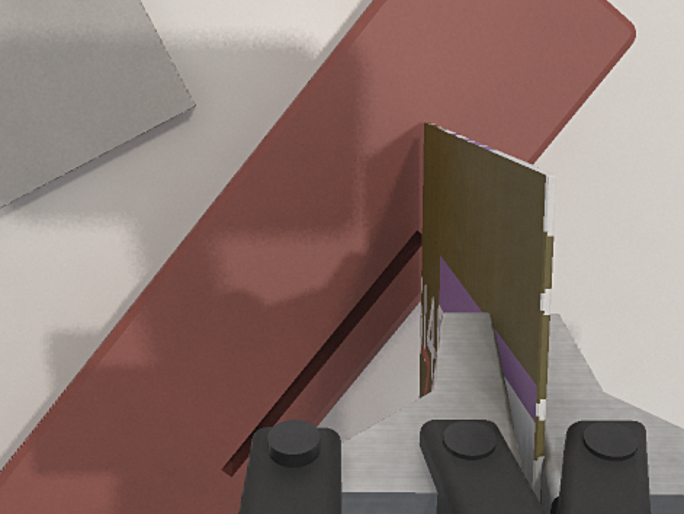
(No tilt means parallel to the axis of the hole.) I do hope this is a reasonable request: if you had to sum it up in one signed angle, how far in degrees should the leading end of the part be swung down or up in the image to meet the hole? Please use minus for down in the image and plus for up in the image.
-3°
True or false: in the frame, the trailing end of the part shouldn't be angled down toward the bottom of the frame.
True
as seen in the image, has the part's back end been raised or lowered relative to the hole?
it's been lowered.
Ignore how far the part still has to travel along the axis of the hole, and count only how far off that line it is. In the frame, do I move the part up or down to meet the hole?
down
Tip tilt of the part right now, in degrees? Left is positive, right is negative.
-2°
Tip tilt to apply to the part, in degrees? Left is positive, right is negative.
+2°
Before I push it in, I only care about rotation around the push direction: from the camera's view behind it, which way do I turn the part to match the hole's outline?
Clockwise
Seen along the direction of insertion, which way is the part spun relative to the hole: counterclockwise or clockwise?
It's spun counterclockwise.
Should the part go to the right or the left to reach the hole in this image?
The left
